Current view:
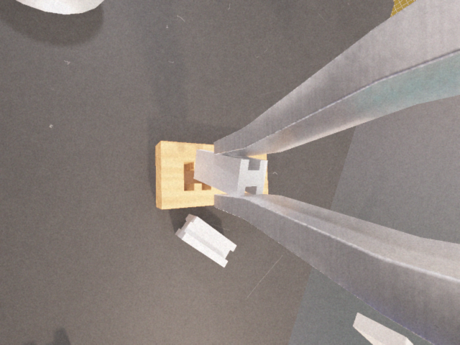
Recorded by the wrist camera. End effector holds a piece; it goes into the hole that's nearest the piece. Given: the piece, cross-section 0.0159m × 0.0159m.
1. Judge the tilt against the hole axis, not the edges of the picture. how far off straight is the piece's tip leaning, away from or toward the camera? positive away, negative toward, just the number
-6°
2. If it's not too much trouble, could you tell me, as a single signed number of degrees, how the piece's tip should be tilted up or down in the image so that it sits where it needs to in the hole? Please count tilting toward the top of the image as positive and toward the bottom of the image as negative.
-16°
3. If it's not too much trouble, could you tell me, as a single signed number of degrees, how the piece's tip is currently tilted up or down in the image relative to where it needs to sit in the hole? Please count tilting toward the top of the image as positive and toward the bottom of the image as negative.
+16°
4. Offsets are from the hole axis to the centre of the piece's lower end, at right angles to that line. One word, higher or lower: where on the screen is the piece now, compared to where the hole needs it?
higher
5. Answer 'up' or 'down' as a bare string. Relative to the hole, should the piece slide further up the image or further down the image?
down
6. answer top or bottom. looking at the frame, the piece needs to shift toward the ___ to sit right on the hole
bottom
